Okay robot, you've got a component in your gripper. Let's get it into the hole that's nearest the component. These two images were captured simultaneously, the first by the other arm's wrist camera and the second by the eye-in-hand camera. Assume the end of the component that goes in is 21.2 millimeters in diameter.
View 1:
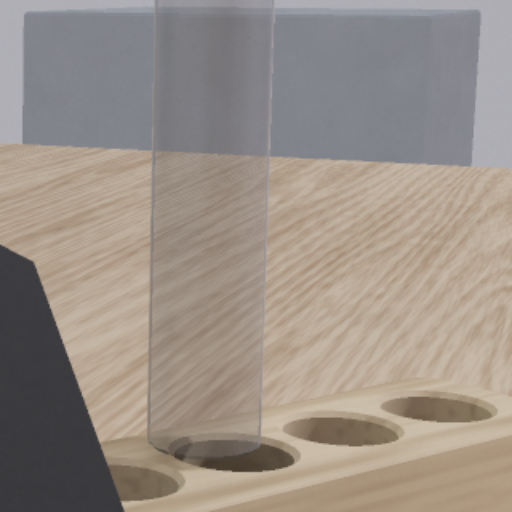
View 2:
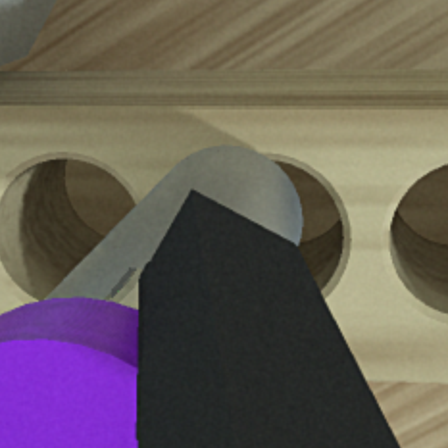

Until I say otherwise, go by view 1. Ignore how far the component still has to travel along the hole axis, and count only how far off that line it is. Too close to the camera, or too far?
Too close.
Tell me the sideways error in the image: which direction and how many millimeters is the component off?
Left, 5.7 mm
